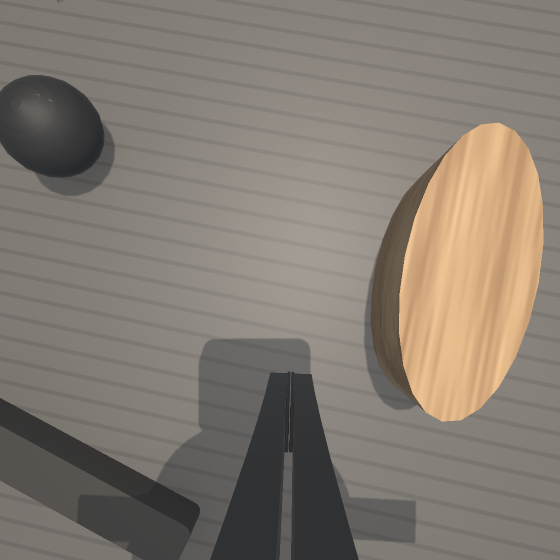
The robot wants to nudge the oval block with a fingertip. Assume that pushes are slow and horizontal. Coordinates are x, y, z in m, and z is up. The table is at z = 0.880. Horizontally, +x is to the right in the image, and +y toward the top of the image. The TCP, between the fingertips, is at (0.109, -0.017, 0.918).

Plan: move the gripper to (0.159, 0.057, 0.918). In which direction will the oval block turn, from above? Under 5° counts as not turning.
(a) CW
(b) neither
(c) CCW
a

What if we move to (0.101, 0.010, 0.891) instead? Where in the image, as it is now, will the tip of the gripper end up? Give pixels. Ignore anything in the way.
(272, 308)

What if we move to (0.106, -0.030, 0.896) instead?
(283, 409)

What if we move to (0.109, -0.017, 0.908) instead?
(290, 386)

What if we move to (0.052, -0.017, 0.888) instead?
(157, 373)

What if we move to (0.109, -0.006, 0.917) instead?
(290, 357)

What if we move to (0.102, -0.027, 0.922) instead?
(267, 426)
